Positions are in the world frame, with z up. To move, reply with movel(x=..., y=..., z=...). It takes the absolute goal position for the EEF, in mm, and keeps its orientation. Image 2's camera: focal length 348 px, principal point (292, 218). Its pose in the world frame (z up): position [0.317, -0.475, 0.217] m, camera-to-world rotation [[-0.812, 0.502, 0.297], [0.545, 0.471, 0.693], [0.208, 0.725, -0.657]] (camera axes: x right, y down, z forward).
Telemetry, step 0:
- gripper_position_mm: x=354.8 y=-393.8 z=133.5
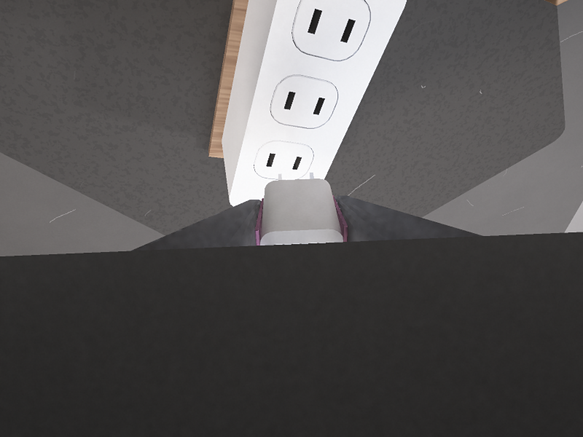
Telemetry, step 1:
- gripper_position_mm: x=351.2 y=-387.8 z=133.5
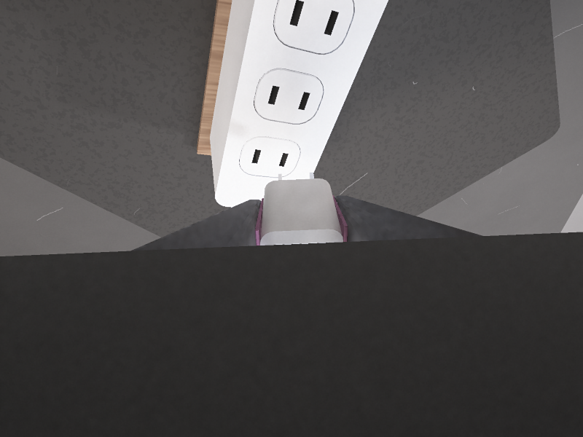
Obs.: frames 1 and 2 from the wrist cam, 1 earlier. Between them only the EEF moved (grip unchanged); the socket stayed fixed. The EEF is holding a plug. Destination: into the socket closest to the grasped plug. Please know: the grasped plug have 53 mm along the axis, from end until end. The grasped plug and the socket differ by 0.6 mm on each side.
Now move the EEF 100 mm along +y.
movel(x=351.2, y=-287.8, z=133.5)
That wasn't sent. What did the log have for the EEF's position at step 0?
x=354.8 y=-393.8 z=133.5
